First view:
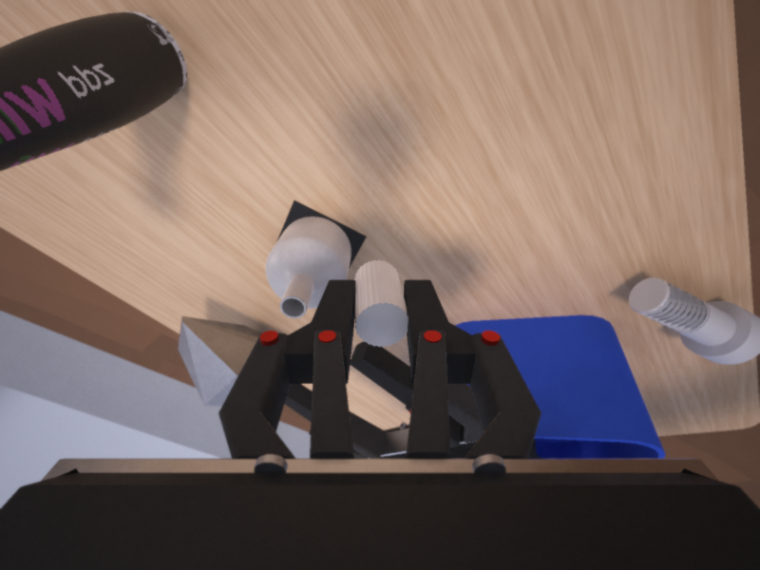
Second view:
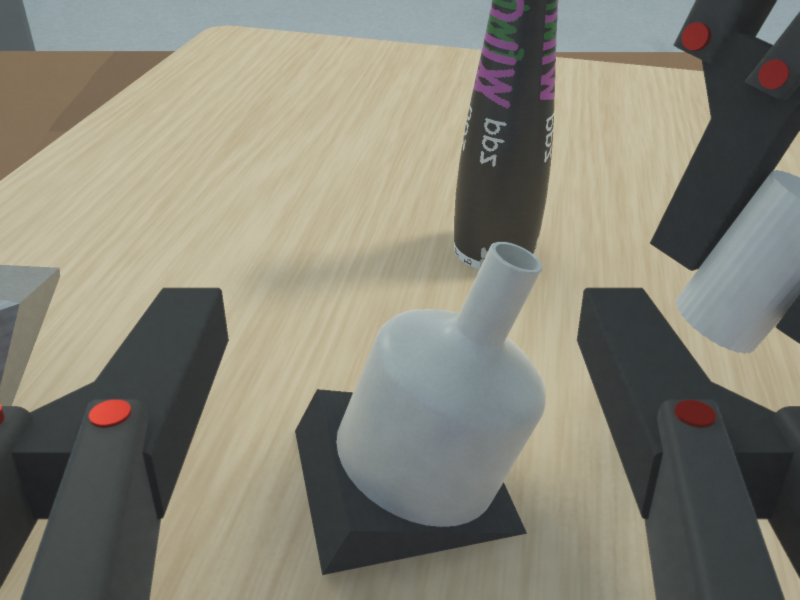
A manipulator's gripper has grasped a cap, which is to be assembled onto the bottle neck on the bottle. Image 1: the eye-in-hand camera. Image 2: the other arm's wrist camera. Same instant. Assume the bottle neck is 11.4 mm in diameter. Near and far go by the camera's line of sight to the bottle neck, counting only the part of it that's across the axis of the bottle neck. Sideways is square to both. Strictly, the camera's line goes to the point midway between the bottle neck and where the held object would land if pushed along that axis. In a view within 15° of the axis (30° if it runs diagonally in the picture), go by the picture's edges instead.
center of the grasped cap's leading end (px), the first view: [376, 279]
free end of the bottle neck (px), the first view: [293, 307]
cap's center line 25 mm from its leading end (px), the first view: [381, 318]
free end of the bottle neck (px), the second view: [516, 256]
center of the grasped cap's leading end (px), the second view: [715, 322]
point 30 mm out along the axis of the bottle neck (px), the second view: [584, 120]
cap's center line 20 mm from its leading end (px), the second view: [783, 239]
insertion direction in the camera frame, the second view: [-0.33, 0.80, 0.50]
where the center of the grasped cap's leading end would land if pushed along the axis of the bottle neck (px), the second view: [698, 346]
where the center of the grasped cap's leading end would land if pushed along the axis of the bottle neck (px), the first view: [377, 272]
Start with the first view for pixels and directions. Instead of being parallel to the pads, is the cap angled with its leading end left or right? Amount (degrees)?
left, 4°
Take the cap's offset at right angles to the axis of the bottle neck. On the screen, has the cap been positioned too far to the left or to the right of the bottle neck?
It has been positioned too far to the right.
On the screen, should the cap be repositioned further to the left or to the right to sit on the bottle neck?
It should be repositioned further to the left.
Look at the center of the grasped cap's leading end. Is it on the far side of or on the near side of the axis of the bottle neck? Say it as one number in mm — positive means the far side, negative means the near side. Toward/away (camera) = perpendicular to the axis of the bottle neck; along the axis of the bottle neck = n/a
-25.4
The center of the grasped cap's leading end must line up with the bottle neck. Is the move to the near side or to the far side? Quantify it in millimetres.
far side, 25.4 mm
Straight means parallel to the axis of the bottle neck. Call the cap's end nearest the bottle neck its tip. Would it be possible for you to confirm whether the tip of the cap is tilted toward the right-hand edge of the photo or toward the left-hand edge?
It is tilted toward the left-hand edge.
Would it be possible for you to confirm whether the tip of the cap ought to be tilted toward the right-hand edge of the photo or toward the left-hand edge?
It ought to be tilted toward the right-hand edge.
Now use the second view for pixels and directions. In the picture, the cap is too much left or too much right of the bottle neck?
Too much right
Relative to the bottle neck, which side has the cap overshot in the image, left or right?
Right
